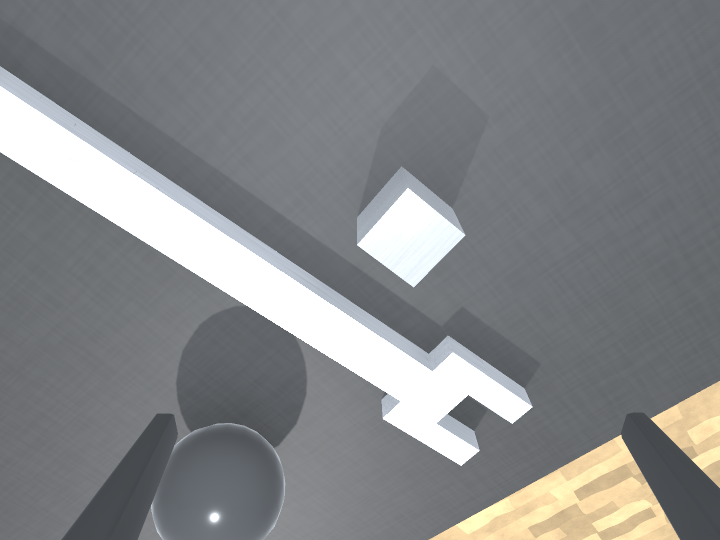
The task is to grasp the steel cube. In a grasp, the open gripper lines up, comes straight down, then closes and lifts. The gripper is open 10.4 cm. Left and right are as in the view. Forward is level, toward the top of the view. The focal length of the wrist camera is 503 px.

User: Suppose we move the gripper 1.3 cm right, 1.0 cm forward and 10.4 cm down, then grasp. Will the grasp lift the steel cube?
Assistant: Yes.
